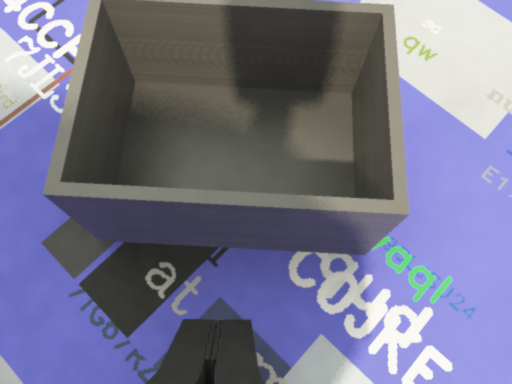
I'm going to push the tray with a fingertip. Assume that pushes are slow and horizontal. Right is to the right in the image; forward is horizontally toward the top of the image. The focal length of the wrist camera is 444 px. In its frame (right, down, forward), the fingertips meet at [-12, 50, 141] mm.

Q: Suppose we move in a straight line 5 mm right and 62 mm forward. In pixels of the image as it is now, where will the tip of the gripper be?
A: [235, 170]

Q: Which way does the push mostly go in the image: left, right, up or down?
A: up

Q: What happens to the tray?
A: It slides along with almost no turn.
